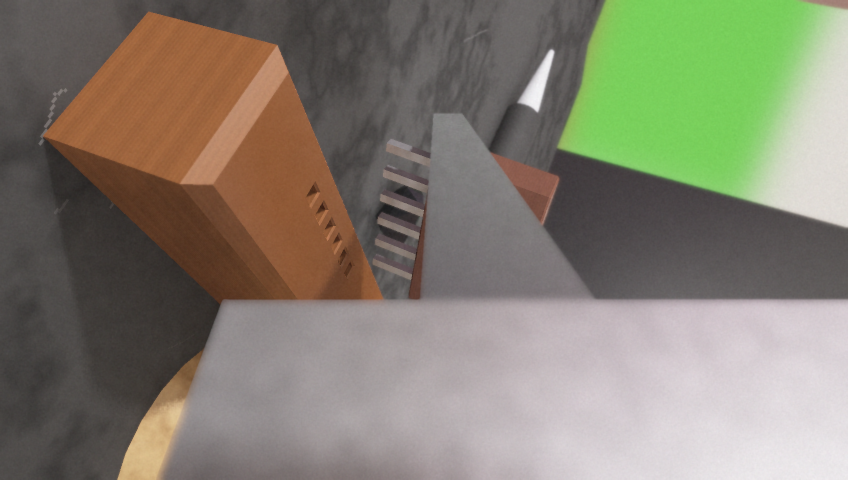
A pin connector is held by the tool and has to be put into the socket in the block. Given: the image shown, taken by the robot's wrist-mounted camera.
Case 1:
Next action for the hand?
Swing the pin connector's back end 3 deg toward the top of the picture and 4 deg to the near side, pivoting on its leading end. Roll it 24 deg counterclockwise, as seen from its back end. Shift the pin connector 7.3 mm toward the bottom of the picture and 6.8 mm to the near side. Then push it straight in.
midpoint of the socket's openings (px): [333, 236]
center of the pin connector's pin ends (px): [380, 206]
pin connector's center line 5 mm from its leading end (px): [407, 216]
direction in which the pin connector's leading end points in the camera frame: [-0.91, -0.36, 0.20]
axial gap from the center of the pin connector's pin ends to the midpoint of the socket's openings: 3.6 mm
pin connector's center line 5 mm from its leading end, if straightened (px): [407, 215]
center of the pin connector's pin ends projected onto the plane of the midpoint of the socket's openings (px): [362, 200]
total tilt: 5 deg
